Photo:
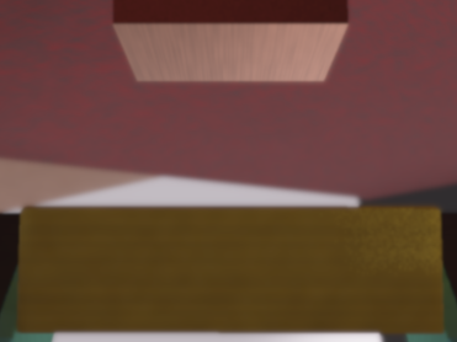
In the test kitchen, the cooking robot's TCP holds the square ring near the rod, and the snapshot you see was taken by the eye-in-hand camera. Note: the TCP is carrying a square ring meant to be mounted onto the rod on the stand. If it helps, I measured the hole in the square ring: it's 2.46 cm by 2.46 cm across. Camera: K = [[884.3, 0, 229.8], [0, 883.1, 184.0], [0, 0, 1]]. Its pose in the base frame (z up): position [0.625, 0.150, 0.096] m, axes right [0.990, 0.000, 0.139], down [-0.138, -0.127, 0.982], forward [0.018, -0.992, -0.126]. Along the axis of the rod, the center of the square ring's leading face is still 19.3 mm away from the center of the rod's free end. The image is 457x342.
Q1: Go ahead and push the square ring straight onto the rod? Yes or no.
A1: Yes. It's lined up and straight, so guide it straight on.
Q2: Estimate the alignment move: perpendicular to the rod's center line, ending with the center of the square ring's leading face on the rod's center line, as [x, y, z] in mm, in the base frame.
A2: [0.0, 0.0, 0.0]
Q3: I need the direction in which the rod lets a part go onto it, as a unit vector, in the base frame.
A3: [0.14, 0.00, -0.99]
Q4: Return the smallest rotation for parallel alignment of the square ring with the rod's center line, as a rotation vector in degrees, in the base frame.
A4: [0, 0, 0]
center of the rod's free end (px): [230, 55]
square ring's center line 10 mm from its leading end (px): [230, 313]
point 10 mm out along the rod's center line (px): [230, 141]
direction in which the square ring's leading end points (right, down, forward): [0.00, -0.99, 0.13]
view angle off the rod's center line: 74.4 deg
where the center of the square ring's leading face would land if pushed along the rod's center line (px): [230, 55]
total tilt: 0.1 deg
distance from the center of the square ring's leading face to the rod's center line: 0.0 mm
